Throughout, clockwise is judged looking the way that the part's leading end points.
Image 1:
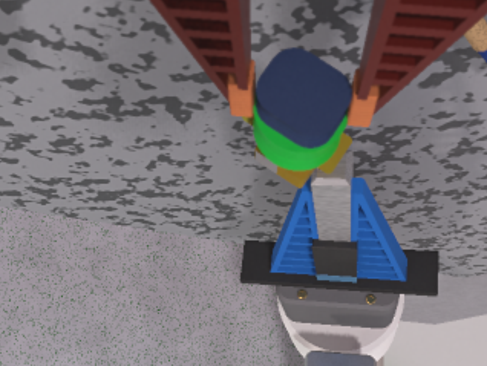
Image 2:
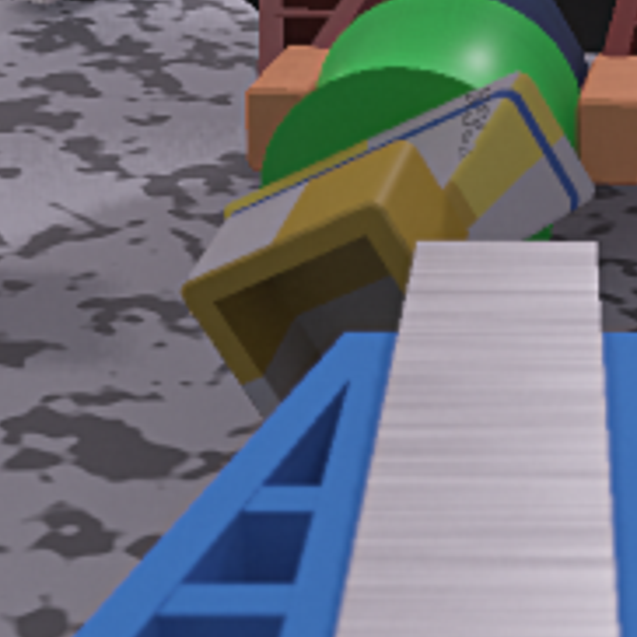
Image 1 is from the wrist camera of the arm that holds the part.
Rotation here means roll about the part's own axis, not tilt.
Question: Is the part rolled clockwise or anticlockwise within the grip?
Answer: Clockwise

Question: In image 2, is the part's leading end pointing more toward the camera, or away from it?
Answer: Toward

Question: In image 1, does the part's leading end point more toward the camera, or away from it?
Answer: Away

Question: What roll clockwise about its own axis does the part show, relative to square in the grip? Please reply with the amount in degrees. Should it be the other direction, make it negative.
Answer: 28
